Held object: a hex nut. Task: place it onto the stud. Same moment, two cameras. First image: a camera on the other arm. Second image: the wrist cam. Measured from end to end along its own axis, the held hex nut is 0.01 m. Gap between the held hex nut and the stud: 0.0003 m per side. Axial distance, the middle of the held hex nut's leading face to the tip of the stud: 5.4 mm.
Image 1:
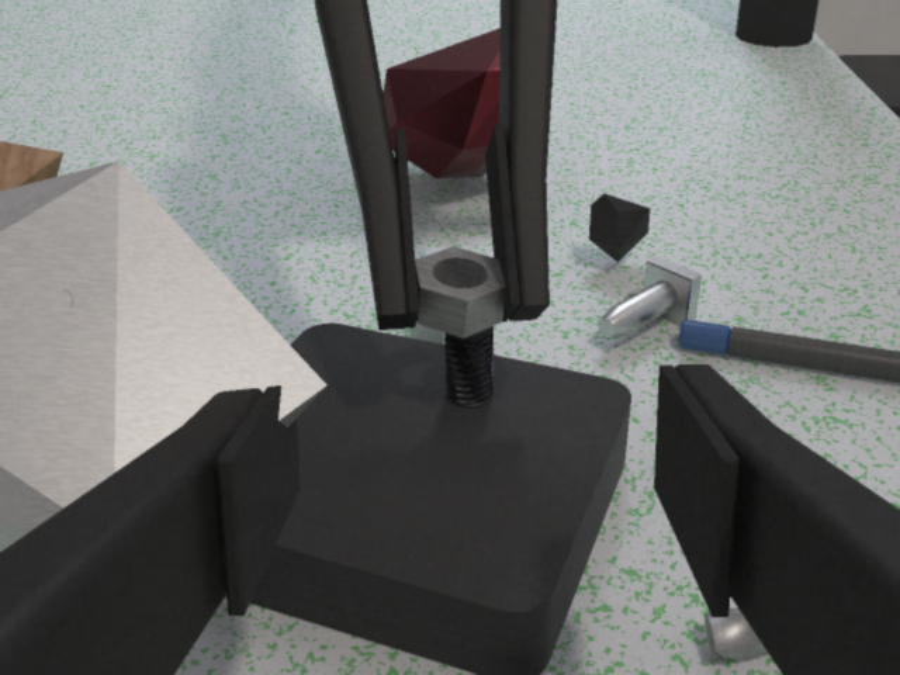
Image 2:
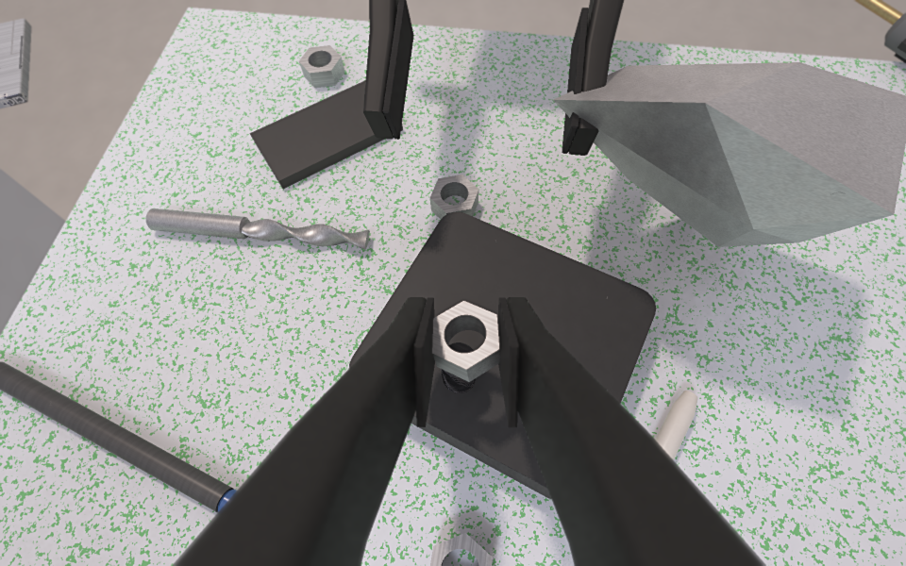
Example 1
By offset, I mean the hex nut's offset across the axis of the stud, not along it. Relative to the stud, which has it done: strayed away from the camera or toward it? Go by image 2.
away
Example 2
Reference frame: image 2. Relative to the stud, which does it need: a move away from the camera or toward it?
toward
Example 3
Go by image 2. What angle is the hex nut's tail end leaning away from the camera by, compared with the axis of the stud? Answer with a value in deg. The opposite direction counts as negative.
5
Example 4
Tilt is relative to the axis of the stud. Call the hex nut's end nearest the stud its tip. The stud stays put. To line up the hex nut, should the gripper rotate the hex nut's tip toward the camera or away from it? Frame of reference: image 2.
Rotate the tip 5° away from the camera.
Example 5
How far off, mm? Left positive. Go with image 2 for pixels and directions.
-3 mm
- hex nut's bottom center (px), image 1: (456, 309)
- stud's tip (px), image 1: (469, 325)
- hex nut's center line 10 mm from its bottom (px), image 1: (460, 273)
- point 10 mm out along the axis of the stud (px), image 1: (468, 287)
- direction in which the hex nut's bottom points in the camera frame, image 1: [-0.08, 0.80, 0.60]
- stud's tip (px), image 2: (458, 359)
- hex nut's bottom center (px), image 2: (467, 348)
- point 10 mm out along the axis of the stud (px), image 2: (457, 348)
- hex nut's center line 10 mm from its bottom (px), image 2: (465, 333)
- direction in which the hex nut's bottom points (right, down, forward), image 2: [0.11, 0.53, 0.84]
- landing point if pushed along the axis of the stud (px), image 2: (467, 354)
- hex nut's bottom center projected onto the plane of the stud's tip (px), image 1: (456, 329)
